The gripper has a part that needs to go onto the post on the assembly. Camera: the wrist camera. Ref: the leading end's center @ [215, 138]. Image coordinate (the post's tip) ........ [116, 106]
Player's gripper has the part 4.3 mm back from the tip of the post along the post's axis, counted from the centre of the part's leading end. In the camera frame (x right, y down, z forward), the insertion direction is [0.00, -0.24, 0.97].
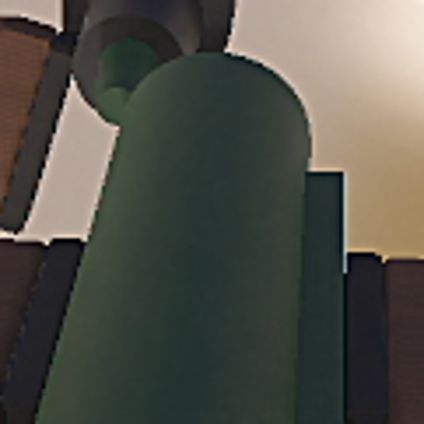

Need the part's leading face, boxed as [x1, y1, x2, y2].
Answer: [119, 50, 311, 223]
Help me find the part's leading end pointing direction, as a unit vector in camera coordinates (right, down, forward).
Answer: [0.00, -0.29, 0.96]
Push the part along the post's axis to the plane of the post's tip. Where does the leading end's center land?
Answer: [219, 115]
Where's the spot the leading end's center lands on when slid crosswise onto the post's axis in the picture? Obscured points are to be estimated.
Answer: [108, 129]
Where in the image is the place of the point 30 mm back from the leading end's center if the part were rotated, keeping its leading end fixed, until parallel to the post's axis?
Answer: [175, 365]
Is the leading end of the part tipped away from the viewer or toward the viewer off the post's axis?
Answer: Toward
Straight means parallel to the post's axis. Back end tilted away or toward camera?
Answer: away
